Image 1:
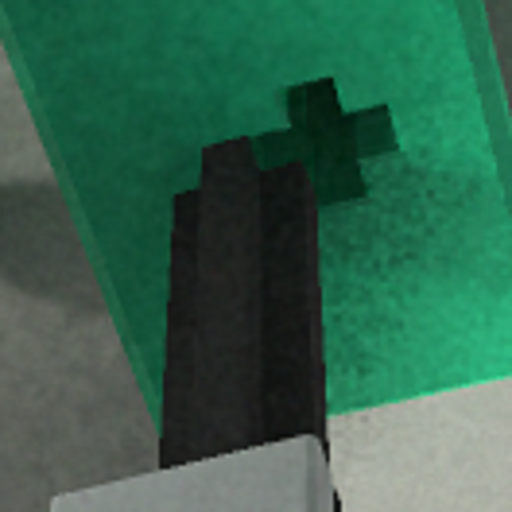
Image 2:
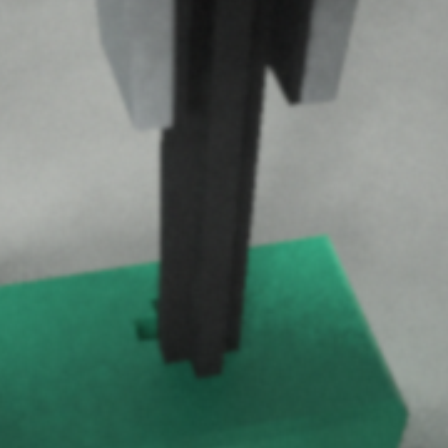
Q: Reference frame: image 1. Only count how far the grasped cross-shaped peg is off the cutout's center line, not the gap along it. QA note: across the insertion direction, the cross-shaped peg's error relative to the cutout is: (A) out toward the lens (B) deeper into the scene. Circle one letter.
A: B
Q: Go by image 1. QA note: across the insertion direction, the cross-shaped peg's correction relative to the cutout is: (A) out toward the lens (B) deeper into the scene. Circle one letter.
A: A
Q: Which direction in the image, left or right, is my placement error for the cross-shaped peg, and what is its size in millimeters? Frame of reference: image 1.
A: Left, 7 mm
